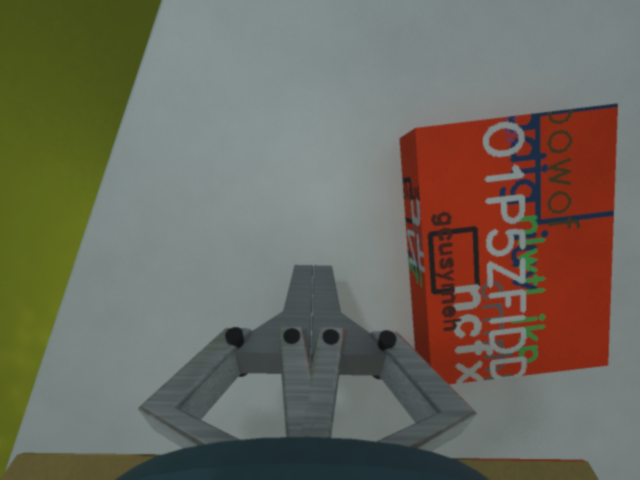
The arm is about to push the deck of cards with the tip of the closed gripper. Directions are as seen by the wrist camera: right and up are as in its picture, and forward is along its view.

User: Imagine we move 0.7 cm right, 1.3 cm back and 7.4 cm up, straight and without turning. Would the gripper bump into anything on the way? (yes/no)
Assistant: no
